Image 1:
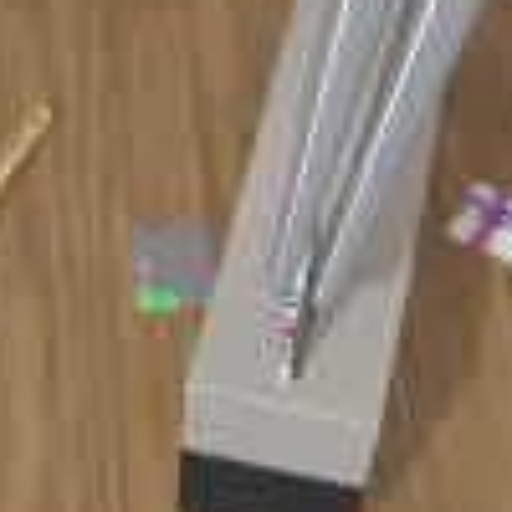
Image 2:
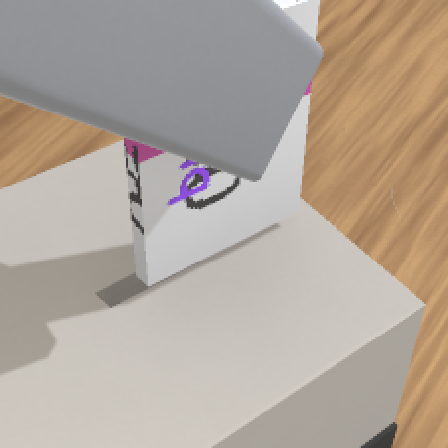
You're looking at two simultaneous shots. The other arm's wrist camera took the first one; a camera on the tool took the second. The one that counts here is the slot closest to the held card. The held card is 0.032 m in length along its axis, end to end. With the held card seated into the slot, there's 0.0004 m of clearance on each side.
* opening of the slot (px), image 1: [304, 335]
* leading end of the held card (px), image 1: [293, 343]
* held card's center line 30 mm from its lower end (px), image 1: [305, 265]
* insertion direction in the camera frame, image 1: [0.05, 0.61, 0.79]
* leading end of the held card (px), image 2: [222, 243]
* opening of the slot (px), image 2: [186, 257]
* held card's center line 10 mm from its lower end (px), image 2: [223, 183]
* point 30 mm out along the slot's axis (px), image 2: [180, 52]
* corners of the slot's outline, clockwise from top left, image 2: [94, 293], [253, 213], [268, 226], [110, 308]
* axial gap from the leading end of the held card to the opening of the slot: 1.9 mm
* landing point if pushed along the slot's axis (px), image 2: [222, 253]
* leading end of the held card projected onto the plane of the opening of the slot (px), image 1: [293, 347]
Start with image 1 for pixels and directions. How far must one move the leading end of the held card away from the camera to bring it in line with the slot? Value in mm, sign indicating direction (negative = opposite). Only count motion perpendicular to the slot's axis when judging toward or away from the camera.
3.9
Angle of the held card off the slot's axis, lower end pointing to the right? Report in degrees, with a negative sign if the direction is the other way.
0
